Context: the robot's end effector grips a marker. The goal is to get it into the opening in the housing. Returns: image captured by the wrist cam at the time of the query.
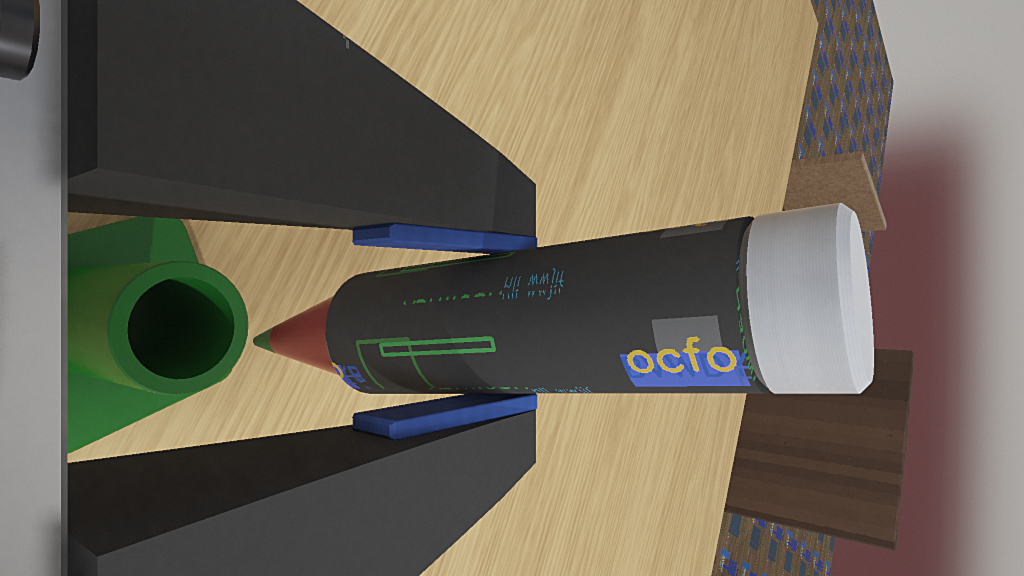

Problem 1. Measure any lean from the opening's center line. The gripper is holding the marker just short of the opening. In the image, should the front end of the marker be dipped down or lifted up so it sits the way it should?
up
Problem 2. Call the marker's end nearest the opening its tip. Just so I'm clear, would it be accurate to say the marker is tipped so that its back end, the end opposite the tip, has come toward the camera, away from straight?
No
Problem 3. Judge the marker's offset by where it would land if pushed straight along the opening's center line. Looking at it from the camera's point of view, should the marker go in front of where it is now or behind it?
front
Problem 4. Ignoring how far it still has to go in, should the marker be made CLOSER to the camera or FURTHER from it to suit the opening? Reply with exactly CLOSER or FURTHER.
CLOSER
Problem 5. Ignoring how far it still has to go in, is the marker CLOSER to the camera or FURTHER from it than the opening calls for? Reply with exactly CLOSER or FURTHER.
FURTHER
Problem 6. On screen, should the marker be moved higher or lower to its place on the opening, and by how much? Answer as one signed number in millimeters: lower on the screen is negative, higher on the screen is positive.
+1.2 mm
